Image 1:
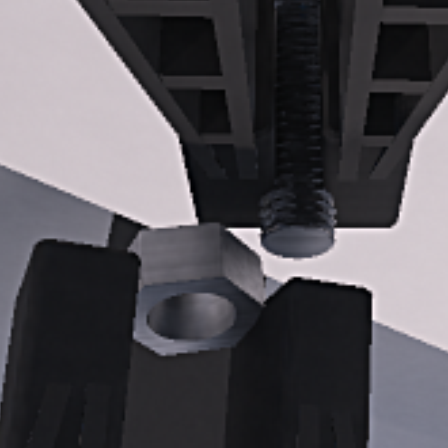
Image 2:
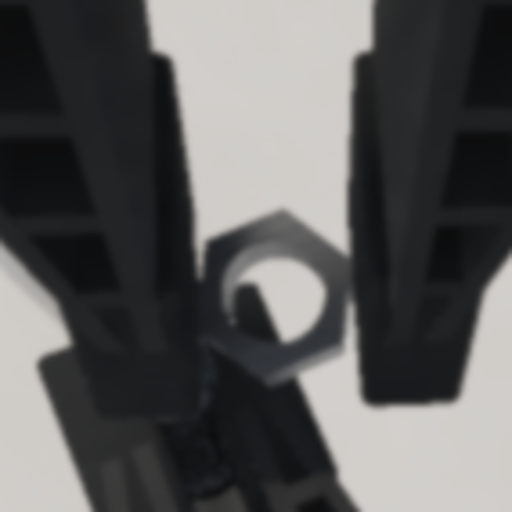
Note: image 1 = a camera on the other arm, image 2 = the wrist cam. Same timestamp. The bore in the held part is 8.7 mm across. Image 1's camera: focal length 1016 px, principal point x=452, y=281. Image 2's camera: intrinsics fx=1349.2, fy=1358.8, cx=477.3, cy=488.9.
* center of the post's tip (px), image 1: x=297, y=244
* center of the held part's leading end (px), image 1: x=187, y=262
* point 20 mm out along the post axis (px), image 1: x=299, y=431
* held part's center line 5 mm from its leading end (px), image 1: x=190, y=302
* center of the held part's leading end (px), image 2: x=279, y=306
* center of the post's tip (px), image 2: x=167, y=362
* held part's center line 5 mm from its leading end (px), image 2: x=275, y=296
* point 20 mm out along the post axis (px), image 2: x=135, y=269
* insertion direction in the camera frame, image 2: [-0.10, 0.26, 0.96]
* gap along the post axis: 2 mm
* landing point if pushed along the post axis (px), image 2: x=280, y=313
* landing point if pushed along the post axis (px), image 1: x=188, y=247
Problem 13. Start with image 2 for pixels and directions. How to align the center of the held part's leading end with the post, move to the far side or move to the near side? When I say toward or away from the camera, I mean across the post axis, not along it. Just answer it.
near side
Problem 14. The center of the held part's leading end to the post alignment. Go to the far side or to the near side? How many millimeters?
3 mm to the near side
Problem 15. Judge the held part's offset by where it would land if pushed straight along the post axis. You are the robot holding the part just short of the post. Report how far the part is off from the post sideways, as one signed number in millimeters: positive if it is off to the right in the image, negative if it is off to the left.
+11 mm
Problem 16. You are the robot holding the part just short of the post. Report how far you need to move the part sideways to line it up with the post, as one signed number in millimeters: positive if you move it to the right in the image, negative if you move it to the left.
-11 mm
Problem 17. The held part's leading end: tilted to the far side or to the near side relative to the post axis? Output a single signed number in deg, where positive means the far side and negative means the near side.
12
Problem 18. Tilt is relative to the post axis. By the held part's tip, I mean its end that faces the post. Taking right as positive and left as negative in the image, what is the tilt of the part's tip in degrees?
5°
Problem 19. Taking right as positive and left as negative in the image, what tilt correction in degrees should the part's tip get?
-5°
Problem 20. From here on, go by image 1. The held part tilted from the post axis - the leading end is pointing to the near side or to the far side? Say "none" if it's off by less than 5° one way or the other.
far side
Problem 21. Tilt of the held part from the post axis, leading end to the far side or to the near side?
far side
